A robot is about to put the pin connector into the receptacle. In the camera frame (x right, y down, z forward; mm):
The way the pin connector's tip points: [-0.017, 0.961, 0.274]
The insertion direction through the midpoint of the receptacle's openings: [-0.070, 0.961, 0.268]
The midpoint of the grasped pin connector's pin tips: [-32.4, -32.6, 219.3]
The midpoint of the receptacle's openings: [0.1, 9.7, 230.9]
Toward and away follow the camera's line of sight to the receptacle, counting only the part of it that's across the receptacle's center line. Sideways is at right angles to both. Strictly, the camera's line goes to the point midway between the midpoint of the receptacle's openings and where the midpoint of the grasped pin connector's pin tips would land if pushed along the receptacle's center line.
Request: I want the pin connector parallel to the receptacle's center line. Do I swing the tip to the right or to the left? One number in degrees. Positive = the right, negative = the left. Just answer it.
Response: -3
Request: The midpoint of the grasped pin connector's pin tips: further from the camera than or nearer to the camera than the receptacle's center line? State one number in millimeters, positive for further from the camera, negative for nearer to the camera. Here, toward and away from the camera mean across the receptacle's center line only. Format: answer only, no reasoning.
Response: 2
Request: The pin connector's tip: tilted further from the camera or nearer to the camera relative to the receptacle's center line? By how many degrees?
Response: 0 degrees
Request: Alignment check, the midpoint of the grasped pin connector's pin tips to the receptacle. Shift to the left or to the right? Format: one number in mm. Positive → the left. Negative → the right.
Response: -35
